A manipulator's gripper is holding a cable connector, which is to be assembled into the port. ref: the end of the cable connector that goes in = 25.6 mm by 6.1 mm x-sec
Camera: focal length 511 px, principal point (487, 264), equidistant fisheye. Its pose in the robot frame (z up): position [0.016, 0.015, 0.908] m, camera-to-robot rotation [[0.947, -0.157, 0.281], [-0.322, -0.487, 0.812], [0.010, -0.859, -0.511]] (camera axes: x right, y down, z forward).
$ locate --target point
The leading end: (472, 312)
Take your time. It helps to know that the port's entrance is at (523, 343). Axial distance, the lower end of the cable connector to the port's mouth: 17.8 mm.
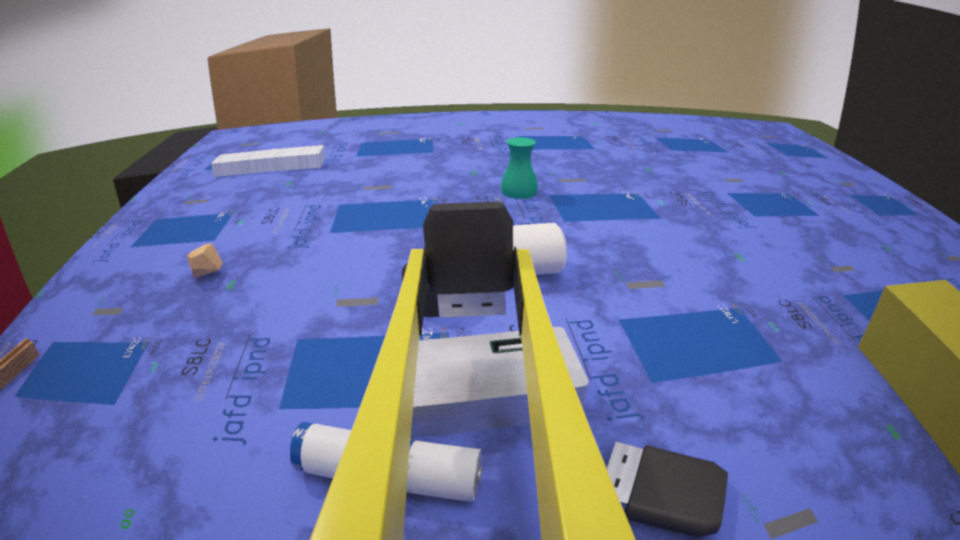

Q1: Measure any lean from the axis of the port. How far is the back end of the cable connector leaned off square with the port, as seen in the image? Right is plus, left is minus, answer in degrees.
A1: -2°
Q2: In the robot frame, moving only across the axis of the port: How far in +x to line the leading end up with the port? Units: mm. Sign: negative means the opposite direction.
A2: 20.7
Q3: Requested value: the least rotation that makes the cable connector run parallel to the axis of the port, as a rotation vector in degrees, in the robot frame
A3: [4, 1, 0]
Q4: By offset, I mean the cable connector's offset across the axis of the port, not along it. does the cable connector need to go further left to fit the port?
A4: no
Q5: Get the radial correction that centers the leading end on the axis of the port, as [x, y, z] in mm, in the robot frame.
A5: [20.7, -4.4, 0.0]
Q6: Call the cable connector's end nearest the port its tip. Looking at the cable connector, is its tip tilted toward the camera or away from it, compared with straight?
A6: toward
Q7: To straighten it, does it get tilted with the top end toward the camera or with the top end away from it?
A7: Top toward
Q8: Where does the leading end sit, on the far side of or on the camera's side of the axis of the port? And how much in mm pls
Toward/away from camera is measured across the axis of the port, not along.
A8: camera's side, 3.2 mm
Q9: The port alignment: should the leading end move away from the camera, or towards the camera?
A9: away
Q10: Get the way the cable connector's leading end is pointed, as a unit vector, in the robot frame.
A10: [0.02, -0.07, -1.00]
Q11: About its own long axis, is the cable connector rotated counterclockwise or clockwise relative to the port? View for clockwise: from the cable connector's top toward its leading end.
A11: clockwise
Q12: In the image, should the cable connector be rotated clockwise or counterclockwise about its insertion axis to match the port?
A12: counterclockwise
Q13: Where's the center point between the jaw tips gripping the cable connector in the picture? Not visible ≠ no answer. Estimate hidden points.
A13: (470, 262)
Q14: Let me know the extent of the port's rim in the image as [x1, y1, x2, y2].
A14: [491, 335, 555, 352]
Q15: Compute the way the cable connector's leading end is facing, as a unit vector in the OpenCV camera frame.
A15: [0.03, 0.89, 0.46]
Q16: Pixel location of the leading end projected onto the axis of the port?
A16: (526, 308)
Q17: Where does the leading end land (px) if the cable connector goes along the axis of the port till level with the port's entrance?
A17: (472, 347)
